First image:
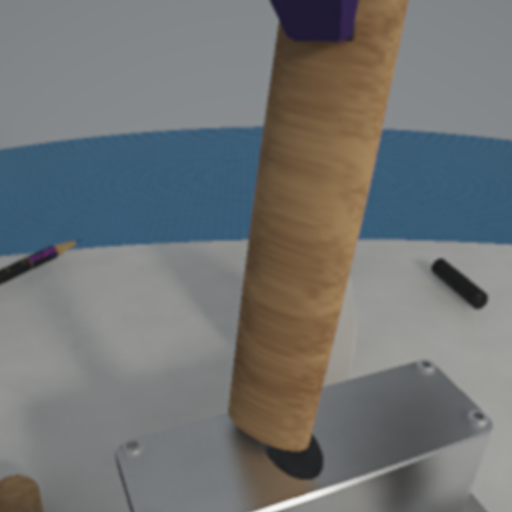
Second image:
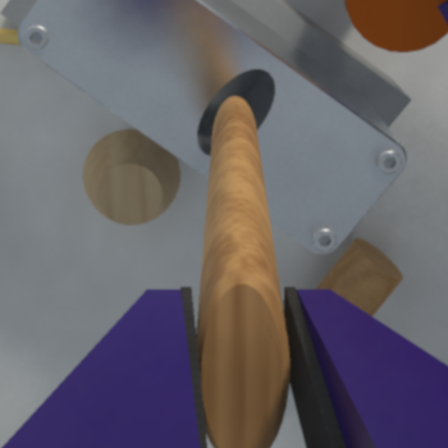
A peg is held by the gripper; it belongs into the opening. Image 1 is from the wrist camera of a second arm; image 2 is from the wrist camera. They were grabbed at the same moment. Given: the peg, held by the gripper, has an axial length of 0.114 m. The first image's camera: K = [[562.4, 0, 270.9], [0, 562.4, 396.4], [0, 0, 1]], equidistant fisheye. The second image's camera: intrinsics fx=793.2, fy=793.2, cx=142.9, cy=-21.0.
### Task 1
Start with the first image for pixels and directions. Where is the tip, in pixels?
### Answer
(266, 429)
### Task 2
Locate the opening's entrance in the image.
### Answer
(289, 444)
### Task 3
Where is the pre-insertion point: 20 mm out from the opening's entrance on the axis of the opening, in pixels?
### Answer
(291, 386)
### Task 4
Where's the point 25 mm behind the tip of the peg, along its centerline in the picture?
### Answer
(279, 356)
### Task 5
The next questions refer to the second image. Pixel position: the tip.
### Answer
(234, 142)
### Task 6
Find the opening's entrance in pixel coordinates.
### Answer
(235, 113)
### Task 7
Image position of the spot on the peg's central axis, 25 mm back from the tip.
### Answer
(235, 169)
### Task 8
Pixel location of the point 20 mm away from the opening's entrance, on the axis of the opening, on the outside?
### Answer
(242, 140)
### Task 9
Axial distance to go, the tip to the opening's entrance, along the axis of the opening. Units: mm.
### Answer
1.5 mm
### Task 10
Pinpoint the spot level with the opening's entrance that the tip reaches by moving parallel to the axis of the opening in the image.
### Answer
(234, 140)
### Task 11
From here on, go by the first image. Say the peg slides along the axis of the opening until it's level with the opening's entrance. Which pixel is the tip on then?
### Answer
(266, 433)
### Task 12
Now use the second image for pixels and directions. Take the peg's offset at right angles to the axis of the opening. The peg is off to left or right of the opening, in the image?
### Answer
Left
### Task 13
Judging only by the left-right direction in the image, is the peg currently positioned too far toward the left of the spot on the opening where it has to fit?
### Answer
Yes
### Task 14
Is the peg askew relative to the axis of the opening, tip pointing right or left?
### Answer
Right
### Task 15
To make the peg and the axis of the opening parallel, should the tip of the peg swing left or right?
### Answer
Left
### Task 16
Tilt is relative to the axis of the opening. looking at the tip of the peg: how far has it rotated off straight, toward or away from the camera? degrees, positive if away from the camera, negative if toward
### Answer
+7°
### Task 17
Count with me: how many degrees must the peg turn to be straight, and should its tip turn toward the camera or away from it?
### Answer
7 degrees, toward the camera.
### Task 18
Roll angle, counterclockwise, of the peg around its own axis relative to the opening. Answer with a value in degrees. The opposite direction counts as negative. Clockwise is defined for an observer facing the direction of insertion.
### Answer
36
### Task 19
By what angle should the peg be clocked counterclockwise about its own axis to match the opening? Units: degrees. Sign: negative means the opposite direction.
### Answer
-36
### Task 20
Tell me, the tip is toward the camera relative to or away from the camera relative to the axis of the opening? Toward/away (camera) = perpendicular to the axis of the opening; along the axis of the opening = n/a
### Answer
Away
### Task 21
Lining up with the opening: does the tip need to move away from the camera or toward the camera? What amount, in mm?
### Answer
7.3 mm toward
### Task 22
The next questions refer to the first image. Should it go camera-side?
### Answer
Yes.
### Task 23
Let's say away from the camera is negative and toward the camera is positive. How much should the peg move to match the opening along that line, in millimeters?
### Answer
+4.1 mm
